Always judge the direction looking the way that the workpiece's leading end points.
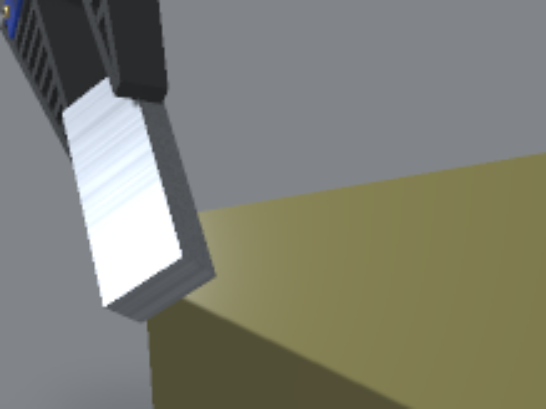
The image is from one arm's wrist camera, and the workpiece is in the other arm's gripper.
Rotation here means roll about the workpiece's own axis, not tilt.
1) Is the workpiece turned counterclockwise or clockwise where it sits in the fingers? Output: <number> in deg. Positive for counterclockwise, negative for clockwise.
+30.3

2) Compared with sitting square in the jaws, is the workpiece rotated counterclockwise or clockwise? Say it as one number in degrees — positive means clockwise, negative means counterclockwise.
-30.3
